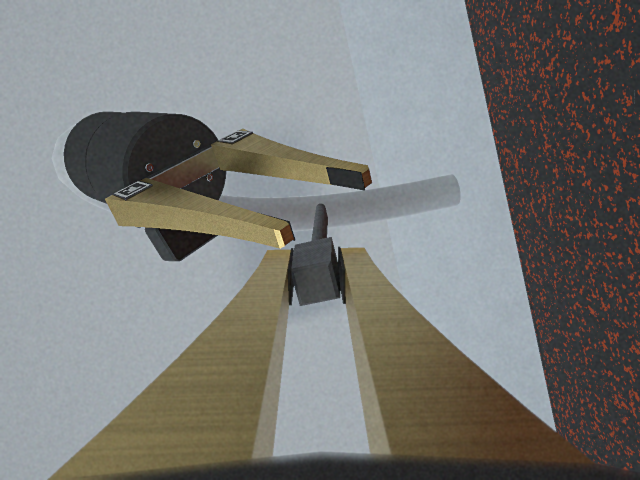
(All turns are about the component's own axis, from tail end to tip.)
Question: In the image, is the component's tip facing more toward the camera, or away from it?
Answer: away
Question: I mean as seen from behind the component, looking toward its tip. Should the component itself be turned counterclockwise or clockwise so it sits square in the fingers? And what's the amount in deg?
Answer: clockwise, 12 degrees
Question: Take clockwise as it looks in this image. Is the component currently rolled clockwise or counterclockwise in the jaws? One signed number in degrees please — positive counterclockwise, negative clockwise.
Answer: 12
